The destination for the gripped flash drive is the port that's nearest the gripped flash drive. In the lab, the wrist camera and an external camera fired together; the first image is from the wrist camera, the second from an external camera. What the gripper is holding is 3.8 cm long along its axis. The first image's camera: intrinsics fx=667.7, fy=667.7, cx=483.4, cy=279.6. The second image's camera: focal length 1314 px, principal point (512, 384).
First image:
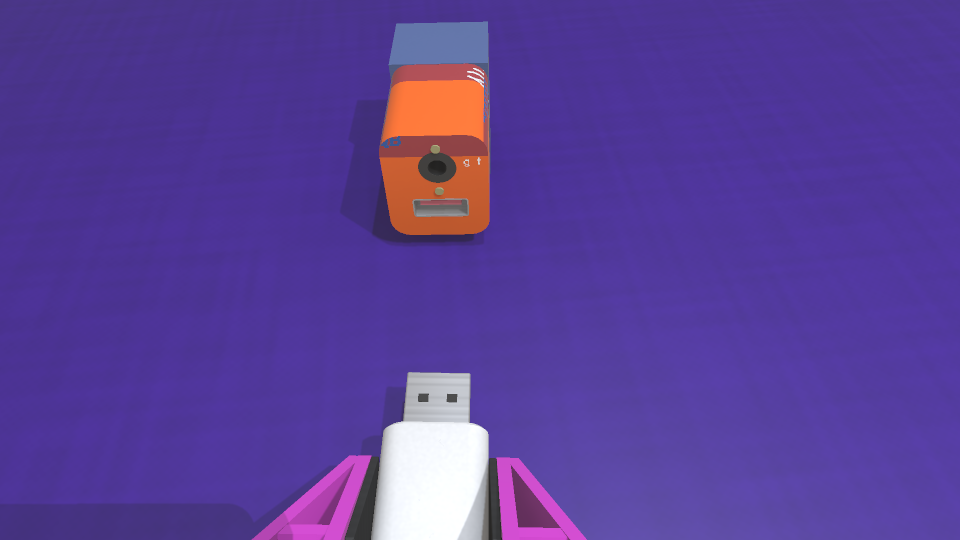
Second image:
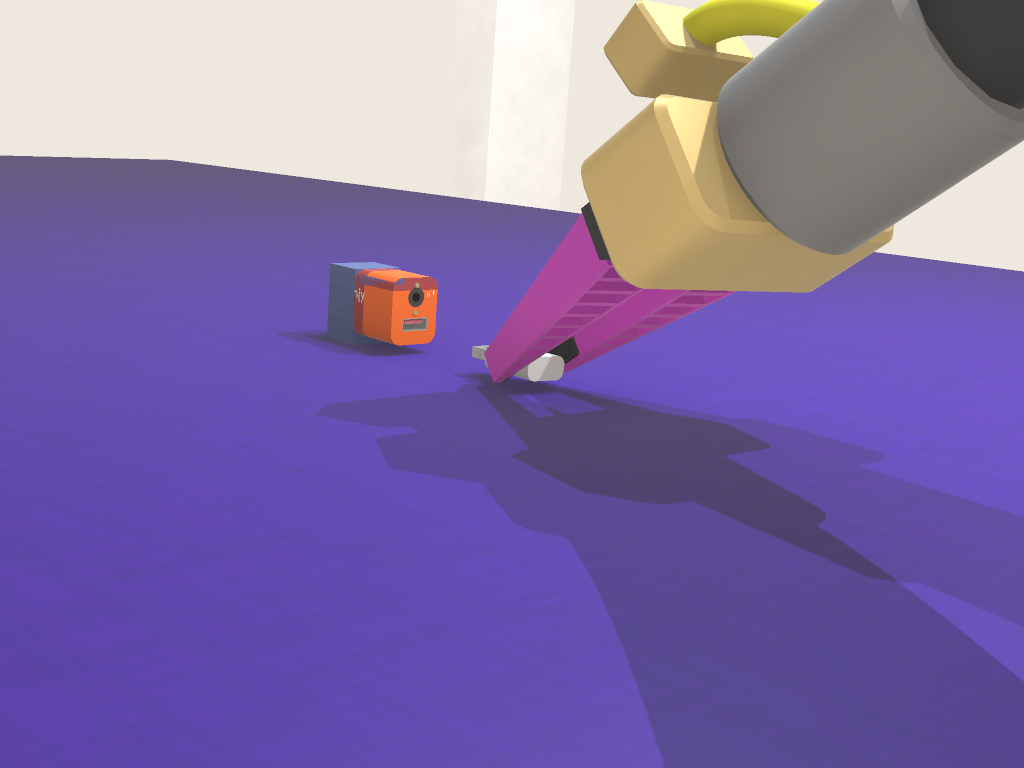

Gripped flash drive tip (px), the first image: (439, 378)
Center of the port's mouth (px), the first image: (441, 207)
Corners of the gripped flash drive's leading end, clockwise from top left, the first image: (407, 371), (470, 372), (470, 385), (408, 384)
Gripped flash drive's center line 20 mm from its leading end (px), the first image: (433, 476)
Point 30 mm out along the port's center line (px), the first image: (434, 306)
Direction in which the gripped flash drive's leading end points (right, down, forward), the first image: [0.00, -0.74, 0.67]
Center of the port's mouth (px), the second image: (414, 324)
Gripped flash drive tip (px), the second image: (483, 351)
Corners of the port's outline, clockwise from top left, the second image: (403, 319), (426, 318), (425, 329), (402, 330)
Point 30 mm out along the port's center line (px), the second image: (458, 336)
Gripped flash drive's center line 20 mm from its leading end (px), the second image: (515, 360)
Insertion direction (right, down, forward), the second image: [-0.65, -0.20, 0.73]
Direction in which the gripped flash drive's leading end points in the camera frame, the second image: [-0.65, -0.20, 0.73]
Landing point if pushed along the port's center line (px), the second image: (417, 332)
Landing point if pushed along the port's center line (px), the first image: (448, 219)
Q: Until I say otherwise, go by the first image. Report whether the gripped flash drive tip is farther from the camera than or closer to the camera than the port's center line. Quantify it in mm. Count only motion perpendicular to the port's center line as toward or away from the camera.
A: 3 mm farther
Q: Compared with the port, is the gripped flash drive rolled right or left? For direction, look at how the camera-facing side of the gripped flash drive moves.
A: Right
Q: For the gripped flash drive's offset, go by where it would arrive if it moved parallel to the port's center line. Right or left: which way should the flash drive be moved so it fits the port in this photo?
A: left
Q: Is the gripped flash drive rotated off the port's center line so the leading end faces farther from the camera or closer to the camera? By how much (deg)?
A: 0.0°
